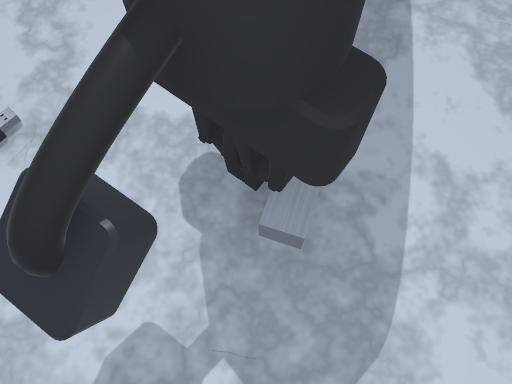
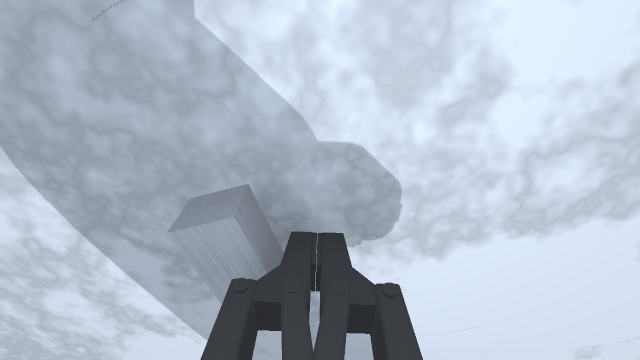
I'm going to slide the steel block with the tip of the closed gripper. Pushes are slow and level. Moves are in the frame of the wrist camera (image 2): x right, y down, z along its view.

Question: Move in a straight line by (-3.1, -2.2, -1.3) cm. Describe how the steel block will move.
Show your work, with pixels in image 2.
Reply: The push goes from (316, 246) to (226, 191).
In image 2, it goes mostly left.
The center of mass is at (236, 248). Projected to the push's height, it's at (239, 239).
The push's line passes above the center of mass.
Pushing left, above the center of mass, turns it counterclockwise.
Answer: It slides, and turns counterclockwise by about 25° (seen from above).

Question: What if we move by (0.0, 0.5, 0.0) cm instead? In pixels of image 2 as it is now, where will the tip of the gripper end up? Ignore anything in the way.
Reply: (316, 258)

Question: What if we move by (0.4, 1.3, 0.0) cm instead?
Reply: (325, 279)
